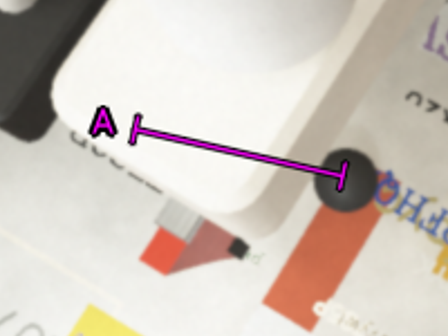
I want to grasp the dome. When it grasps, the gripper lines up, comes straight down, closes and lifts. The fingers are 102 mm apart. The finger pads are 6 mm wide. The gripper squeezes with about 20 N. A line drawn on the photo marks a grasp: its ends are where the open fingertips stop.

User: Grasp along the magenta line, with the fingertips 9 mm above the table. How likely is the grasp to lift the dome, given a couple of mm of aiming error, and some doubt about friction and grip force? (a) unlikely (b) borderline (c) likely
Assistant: a
